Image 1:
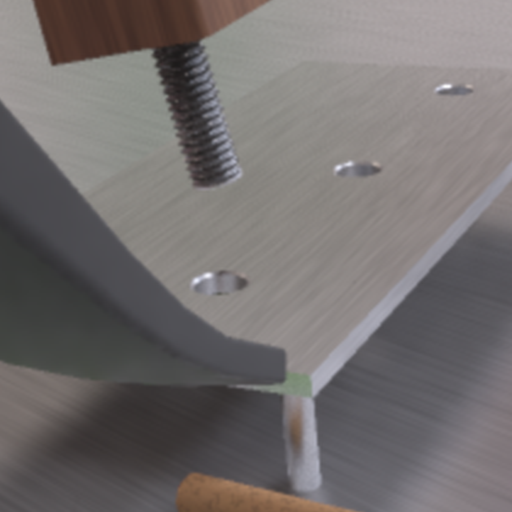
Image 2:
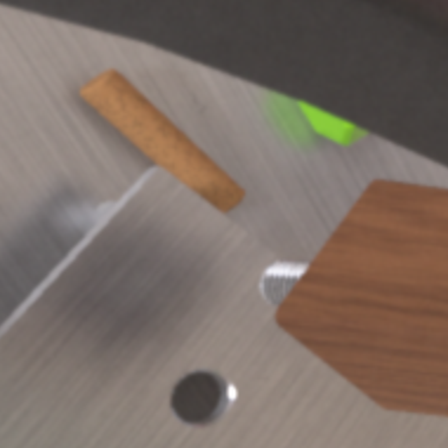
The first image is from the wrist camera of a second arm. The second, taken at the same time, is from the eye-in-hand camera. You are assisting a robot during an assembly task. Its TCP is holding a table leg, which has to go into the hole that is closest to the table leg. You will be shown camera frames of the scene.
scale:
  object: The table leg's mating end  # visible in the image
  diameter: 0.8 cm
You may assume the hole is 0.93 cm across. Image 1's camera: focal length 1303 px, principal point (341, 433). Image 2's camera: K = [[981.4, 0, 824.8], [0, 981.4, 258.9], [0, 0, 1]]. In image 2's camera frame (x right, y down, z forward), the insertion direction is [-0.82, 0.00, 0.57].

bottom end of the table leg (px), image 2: (281, 283)
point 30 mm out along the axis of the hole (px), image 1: (199, 108)
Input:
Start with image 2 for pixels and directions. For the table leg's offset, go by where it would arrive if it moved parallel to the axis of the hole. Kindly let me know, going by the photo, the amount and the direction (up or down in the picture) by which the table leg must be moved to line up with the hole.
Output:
Down, 20 mm
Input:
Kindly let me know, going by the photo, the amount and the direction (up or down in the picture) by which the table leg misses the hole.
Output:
Up, 20 mm
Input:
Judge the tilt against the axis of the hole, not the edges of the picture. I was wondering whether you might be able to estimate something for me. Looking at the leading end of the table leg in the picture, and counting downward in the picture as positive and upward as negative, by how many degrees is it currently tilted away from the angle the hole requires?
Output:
-3°
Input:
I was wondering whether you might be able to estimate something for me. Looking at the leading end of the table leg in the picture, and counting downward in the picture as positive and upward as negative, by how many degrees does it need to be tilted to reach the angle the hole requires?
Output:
+3°
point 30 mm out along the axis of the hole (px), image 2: (292, 413)
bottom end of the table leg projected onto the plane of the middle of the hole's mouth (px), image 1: (235, 330)
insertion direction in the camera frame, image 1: [0.07, 0.87, 0.49]
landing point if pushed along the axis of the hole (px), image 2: (210, 281)
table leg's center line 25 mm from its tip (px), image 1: (166, 11)
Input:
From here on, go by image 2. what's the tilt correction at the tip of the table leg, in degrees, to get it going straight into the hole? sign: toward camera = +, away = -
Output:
-10°
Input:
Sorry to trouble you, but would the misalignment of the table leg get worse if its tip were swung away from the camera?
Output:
No
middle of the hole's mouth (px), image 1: (220, 282)
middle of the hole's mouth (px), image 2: (202, 397)
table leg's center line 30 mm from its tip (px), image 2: (418, 300)
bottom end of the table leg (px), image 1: (217, 180)
